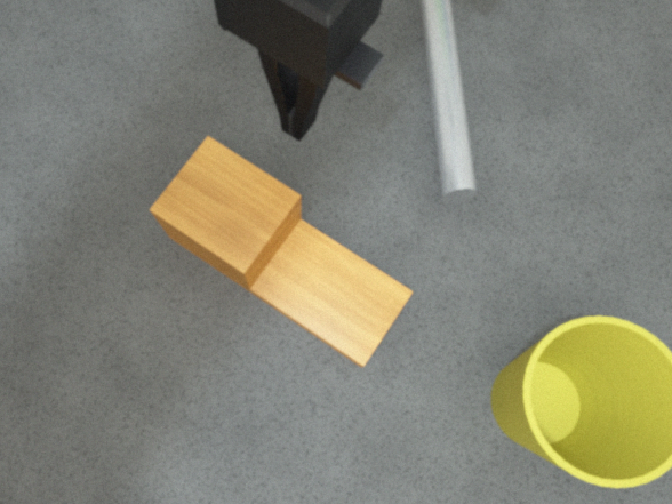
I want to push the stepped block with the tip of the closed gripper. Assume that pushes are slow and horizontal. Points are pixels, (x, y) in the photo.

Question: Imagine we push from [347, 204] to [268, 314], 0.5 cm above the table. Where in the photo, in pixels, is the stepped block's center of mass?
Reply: [254, 235]

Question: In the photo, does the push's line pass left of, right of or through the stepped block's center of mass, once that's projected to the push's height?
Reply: Right of it

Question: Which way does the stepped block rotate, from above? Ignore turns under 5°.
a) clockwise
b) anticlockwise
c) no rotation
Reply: a
